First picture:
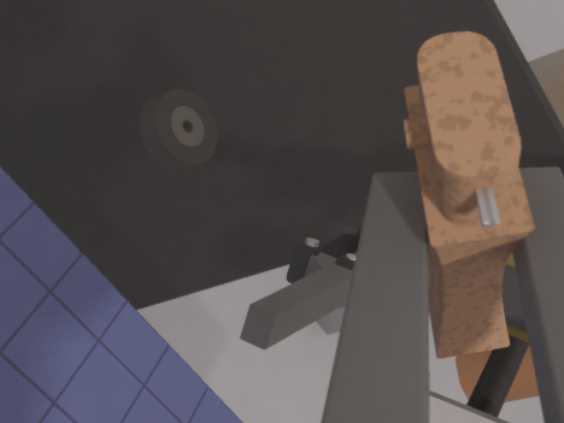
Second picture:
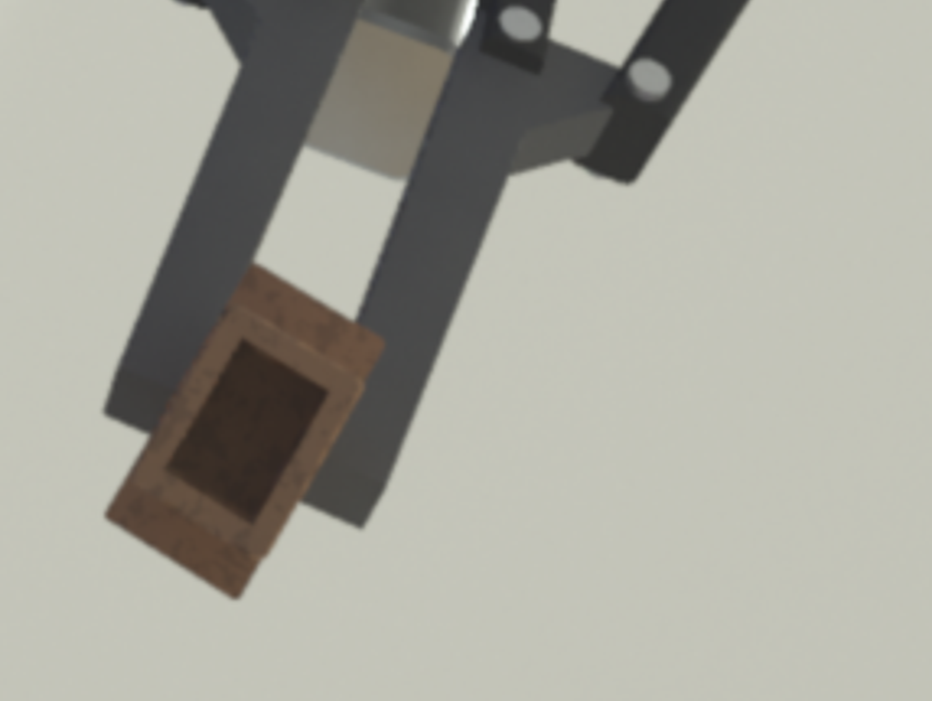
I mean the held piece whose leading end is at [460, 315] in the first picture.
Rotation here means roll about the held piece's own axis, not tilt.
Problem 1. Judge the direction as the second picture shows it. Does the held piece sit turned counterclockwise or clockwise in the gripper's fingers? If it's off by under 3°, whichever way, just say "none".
clockwise

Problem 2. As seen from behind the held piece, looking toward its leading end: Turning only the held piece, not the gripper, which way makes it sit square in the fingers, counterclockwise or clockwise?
clockwise
